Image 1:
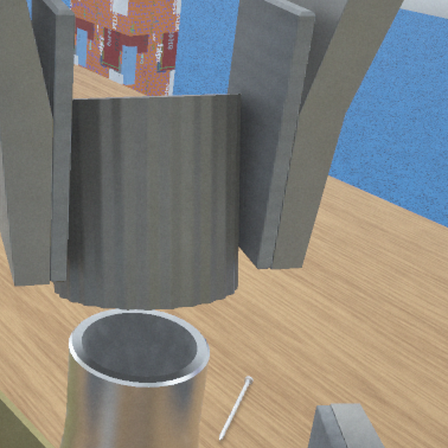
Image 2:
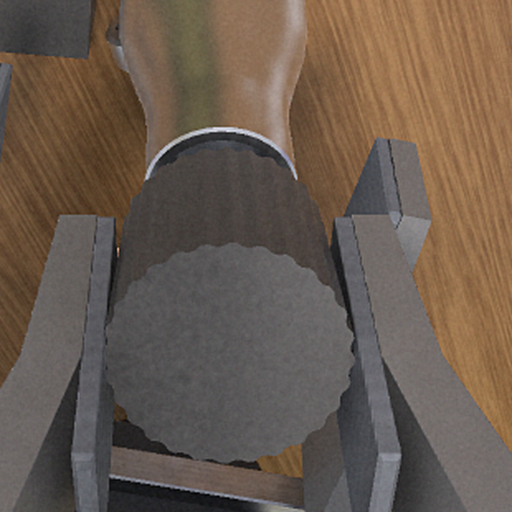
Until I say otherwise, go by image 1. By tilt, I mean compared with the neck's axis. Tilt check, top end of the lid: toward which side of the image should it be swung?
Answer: Right
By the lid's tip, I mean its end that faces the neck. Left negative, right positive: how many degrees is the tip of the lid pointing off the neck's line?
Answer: 6°
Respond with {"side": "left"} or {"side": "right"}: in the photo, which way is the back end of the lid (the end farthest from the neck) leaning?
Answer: {"side": "left"}
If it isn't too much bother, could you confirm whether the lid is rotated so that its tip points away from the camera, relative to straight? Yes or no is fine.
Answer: No
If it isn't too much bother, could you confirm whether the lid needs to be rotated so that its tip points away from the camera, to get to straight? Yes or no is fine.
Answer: Yes
